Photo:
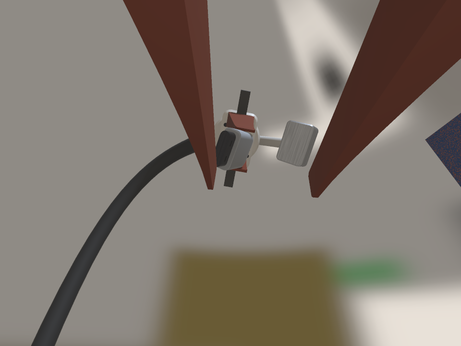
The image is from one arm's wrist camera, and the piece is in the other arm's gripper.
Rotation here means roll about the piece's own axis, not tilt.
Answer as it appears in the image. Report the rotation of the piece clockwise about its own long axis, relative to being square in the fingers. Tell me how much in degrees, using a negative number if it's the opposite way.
9.6
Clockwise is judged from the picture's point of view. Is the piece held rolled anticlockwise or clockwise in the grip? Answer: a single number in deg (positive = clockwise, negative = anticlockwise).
9.6
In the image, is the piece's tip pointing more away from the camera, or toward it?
toward
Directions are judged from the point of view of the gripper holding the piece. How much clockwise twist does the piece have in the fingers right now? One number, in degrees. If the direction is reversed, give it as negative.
-9.6
